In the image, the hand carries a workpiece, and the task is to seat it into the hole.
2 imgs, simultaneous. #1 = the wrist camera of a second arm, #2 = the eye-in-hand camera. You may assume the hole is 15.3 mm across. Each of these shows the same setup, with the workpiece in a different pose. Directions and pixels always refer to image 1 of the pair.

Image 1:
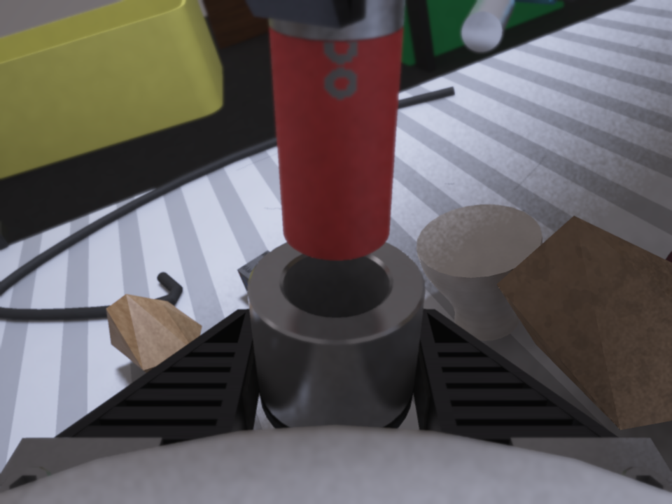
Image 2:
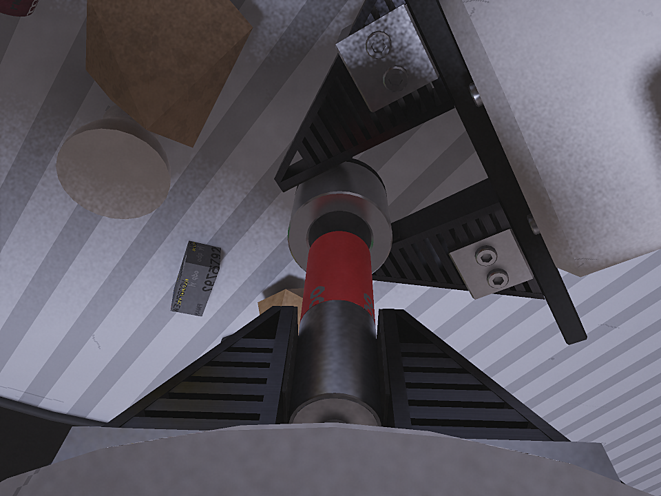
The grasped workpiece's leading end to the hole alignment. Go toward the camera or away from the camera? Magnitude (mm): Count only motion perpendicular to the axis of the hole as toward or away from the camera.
0 mm

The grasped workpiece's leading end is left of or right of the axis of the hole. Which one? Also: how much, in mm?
0 mm
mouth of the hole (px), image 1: (336, 279)
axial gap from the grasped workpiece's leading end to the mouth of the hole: 8 mm

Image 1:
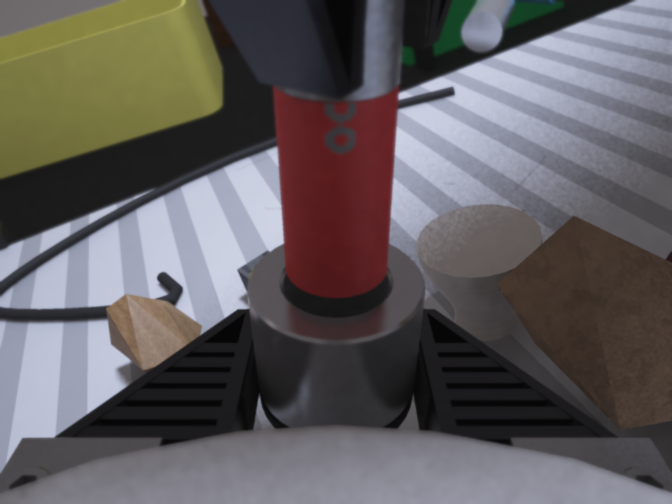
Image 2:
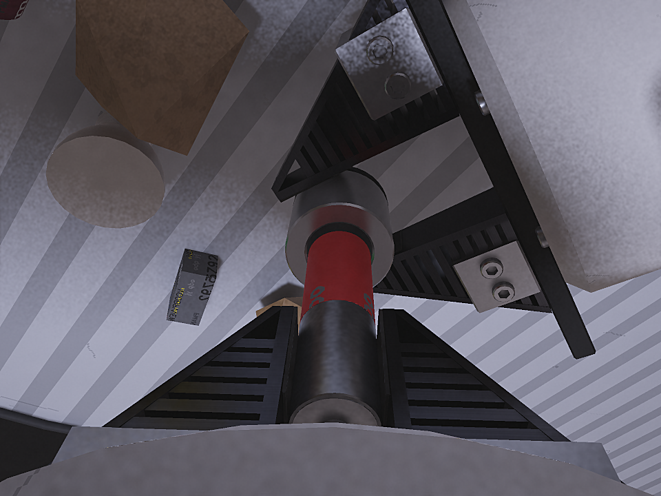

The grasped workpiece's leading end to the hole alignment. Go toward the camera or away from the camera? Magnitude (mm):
0 mm

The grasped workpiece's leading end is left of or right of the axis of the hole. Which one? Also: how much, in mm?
0 mm
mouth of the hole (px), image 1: (336, 279)
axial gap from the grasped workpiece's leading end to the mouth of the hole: 2 mm

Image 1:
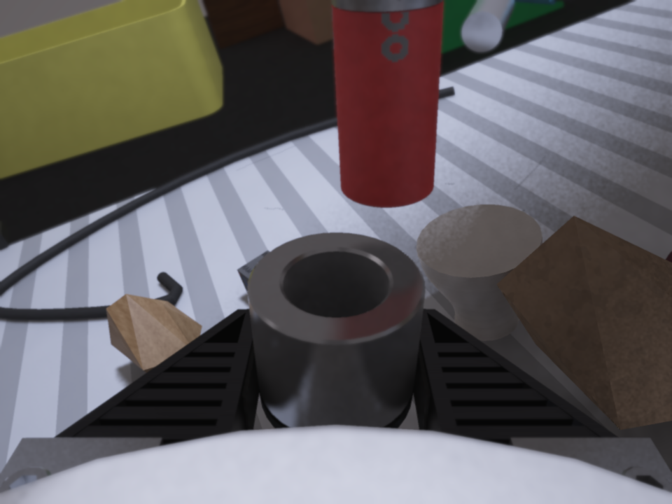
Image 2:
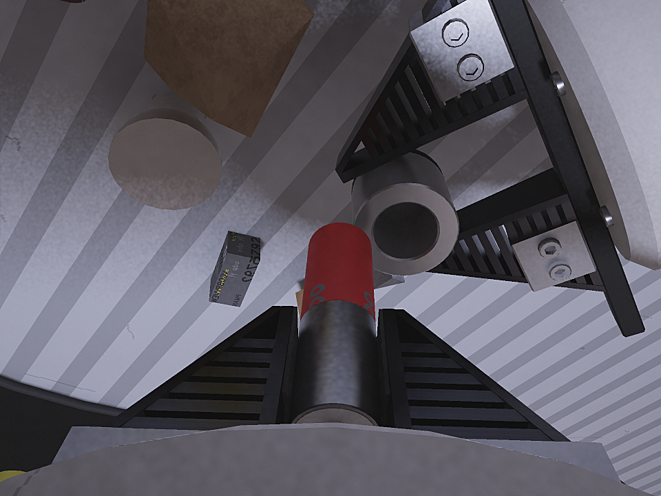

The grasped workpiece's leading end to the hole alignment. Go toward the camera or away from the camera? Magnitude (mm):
14 mm toward

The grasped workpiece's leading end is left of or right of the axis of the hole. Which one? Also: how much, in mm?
7 mm right
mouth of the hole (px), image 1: (336, 279)
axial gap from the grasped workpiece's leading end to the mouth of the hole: 8 mm

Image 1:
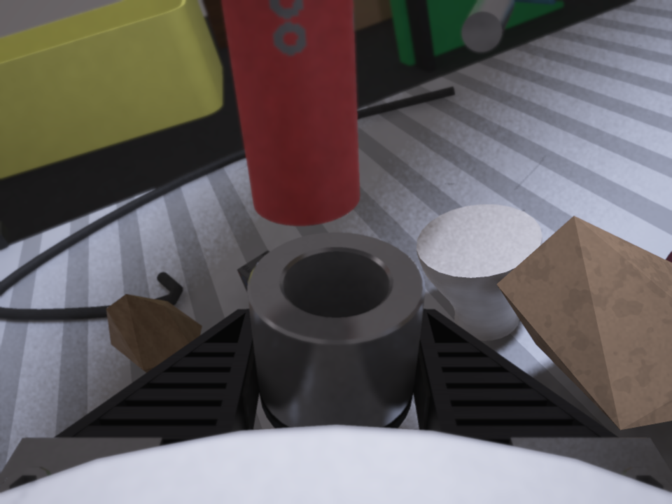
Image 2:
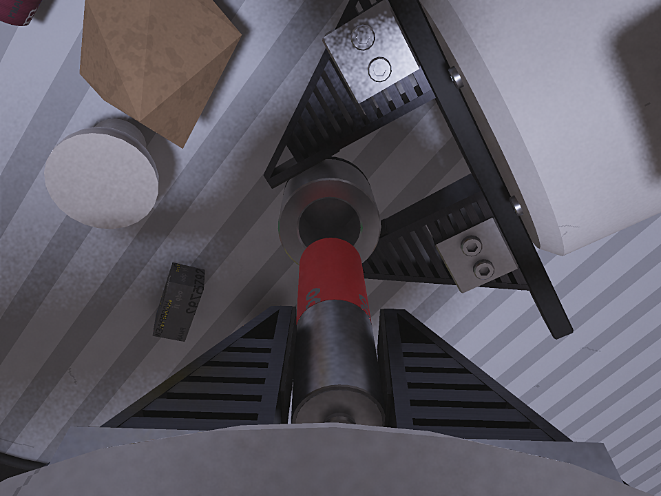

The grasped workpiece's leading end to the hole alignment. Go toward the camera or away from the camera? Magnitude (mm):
3 mm toward

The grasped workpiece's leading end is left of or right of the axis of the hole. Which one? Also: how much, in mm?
4 mm left
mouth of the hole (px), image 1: (336, 279)
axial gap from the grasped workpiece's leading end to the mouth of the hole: 12 mm
